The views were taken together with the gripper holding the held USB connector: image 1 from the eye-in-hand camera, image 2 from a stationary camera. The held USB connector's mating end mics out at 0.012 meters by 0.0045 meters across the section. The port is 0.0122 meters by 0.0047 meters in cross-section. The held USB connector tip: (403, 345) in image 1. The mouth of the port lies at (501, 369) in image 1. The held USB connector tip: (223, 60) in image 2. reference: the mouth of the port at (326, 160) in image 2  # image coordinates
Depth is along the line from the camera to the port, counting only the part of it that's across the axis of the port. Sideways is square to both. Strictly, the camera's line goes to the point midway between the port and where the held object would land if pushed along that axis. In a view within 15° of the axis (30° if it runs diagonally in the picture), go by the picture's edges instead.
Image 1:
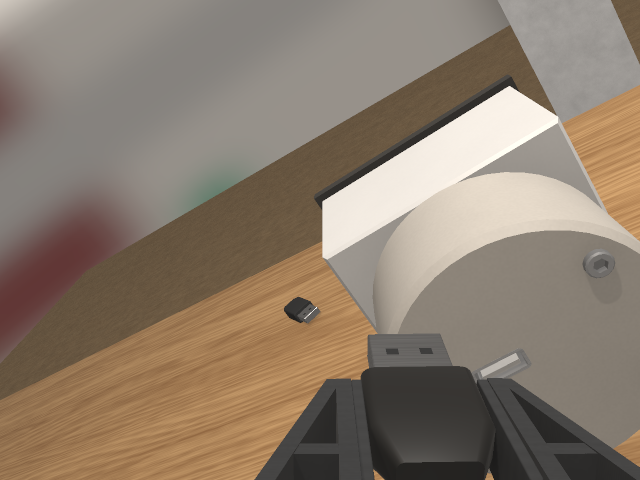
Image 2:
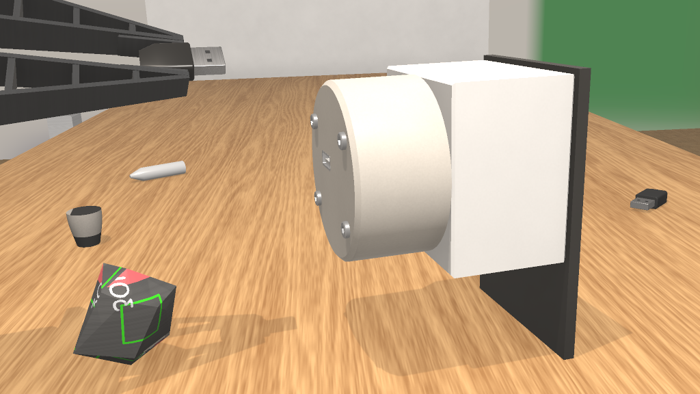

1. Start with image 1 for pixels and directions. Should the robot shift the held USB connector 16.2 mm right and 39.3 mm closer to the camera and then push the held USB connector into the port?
No. That move goes the wrong way. Turn the held USB connector 33° counterclockwise, as seen from its tail end. Shift the held USB connector 16.2 mm right and 39.3 mm farther from the camera. Then guide it straight in.
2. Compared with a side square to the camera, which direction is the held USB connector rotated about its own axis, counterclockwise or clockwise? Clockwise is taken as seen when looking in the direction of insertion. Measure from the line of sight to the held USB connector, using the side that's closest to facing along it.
Clockwise
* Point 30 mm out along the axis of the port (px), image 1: (541, 459)
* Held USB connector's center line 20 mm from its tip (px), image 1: (424, 420)
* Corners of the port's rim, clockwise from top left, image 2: (322, 151), (329, 157), (330, 169), (322, 162)
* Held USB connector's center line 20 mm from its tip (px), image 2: (170, 62)
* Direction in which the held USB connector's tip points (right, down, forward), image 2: [0.95, -0.09, 0.29]
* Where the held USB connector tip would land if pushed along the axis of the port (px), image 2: (317, 54)
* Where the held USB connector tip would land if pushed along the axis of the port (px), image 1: (383, 251)
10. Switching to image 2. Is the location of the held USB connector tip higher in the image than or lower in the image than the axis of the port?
Higher
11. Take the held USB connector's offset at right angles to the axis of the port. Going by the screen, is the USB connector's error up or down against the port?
The error is up on the screen.
